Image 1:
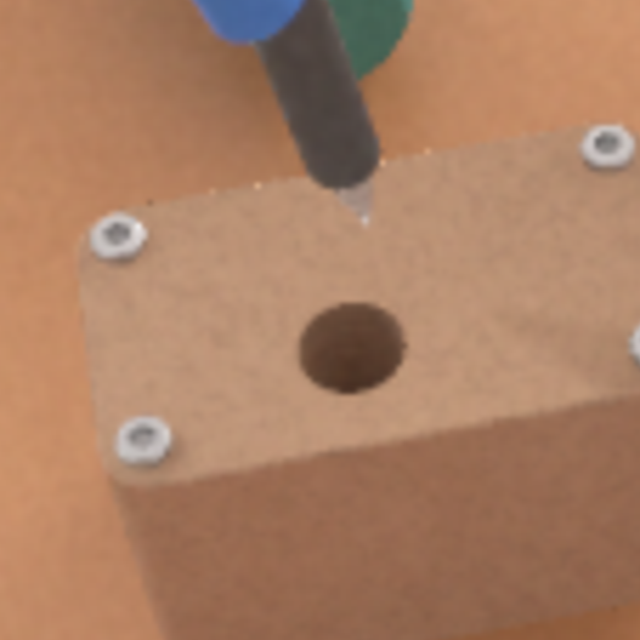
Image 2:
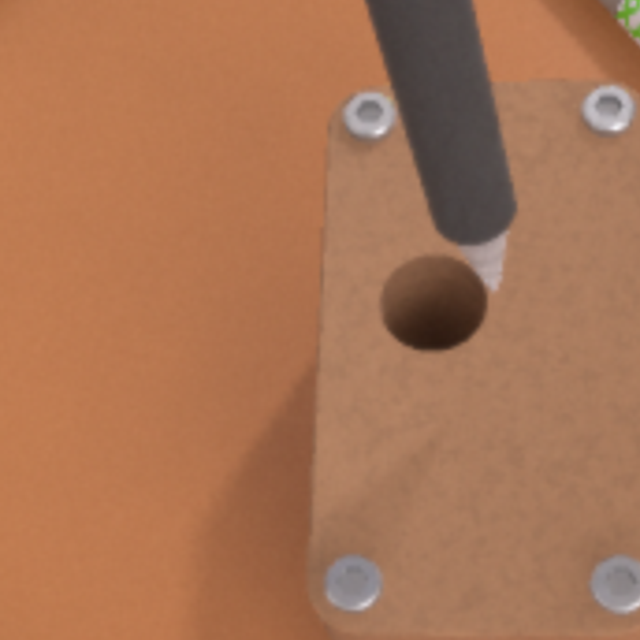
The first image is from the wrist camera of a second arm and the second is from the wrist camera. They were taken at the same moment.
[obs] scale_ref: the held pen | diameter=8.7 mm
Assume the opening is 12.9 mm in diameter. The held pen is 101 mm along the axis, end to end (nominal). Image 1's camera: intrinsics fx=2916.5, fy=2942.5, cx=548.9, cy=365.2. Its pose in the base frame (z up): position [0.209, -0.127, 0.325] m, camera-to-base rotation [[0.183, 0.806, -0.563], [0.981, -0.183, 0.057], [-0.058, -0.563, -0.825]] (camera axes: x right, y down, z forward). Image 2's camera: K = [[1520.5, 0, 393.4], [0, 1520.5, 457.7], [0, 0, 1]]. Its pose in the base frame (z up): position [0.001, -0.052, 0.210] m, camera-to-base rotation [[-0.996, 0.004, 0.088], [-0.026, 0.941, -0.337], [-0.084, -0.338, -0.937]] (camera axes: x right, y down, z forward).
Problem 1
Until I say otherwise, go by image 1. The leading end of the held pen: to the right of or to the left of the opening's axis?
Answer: right
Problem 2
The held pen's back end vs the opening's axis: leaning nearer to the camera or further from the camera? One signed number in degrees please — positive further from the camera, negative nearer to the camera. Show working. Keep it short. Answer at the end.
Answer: Leading end at [367, 222]
30 mm back along its center line: [314, 82]
If it were straight, that would be at [337, 49]
The difference has a component of 25.3 px nearer to the camera
At about 7.28 px/mm, that's 25.3 / 7.28 = 3.5 mm
Its back end leans asin(3.5 / 30) = 7° that way, so its leading end points further from the camera
Answer: -7
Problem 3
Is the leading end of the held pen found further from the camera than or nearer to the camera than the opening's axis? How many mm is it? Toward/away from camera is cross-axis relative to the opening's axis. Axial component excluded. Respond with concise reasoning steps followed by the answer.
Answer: Image 1: leading end at [367, 222], opening at [351, 347]
Image 2: leading end at [494, 287], opening at [433, 302]
Let g be the gap along the axis, d the offset away from image 1's camera, and s the offset to the right in image 1
s ≈ 4.5 mm
In image 1 it looks 13.6 mm out along the axis: 0.58 g + 0.82 d - 0.01 s = 13.6
In image 2 it looks 6.8 mm across the axis (right is positive): 0.99 d - 0.14 s = 6.8
Solving: g = 12.9 mm, d = 7.5 mm
Answer: further, 7.5 mm
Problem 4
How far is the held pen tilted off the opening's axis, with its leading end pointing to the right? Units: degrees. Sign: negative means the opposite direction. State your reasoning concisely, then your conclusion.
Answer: Leading end at [367, 222]
30 mm back along its center line: [314, 82]
If it were straight, that would be at [337, 49]
The difference has a component of 28.7 px to the left
At about 9.49 px/mm, that's 28.7 / 9.49 = 3.0 mm
Its back end leans asin(3.0 / 30) = 6° that way, so its leading end points to the right
Answer: 6
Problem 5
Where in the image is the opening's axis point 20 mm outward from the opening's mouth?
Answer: [331, 244]
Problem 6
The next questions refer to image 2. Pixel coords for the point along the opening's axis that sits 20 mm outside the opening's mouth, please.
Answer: [422, 221]
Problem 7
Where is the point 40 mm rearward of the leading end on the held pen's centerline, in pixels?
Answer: [430, 43]
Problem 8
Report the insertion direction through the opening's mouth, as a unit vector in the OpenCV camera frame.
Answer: [0.08, 0.34, 0.94]
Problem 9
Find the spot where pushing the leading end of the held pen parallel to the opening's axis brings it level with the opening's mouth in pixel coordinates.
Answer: [496, 336]
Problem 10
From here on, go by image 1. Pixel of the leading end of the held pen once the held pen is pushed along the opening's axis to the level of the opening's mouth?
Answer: [379, 288]
